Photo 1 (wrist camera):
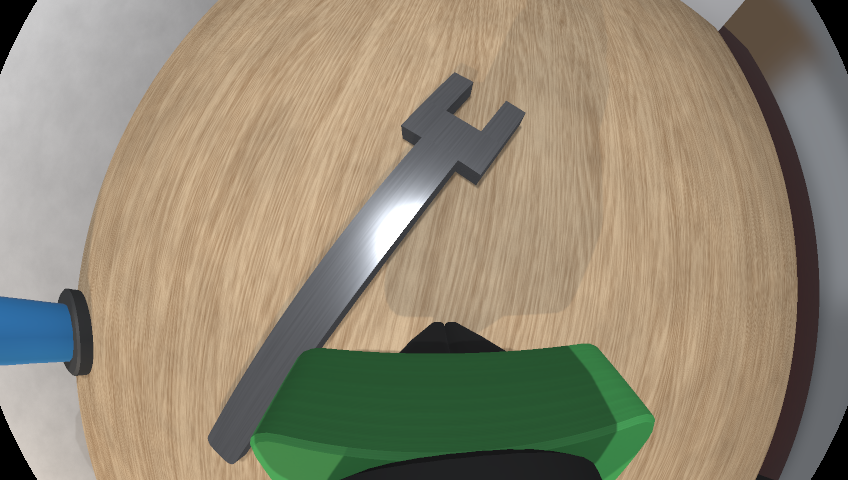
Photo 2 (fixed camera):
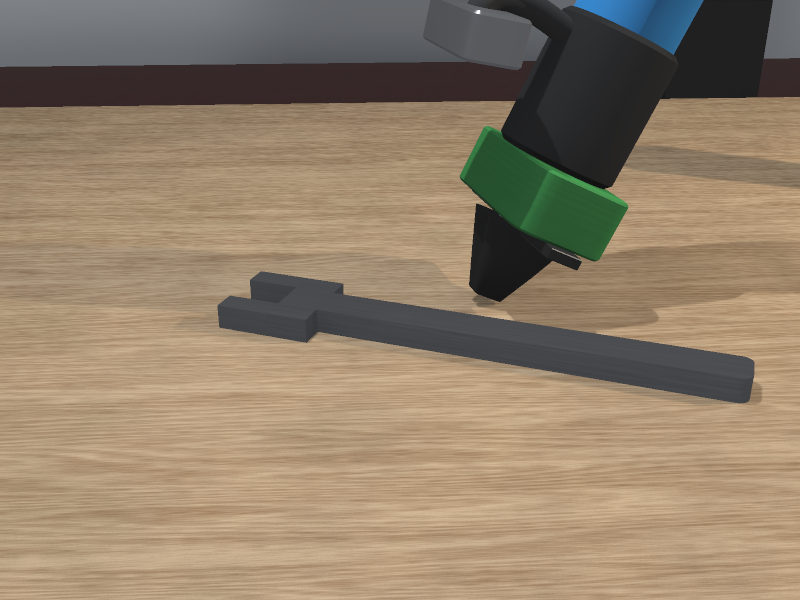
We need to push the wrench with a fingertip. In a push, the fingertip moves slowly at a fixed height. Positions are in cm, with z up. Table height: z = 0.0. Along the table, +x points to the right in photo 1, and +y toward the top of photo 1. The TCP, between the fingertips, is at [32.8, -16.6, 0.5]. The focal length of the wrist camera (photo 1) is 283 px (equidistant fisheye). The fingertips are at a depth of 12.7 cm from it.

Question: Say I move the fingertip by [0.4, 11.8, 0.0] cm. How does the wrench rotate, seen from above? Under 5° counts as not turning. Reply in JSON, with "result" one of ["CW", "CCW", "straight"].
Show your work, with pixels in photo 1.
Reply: The push goes from [443, 337] to [447, 118].
In photo 1, it goes mostly up.
The center of mass is at [353, 262].
The push's line passes right of the center of mass.
Pushing up, right of the center of mass, turns it counterclockwise.
Answer: {"result": "CCW"}

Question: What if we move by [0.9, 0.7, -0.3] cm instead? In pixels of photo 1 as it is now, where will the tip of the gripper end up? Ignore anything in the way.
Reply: [462, 321]

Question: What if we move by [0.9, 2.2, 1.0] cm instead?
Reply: [466, 289]
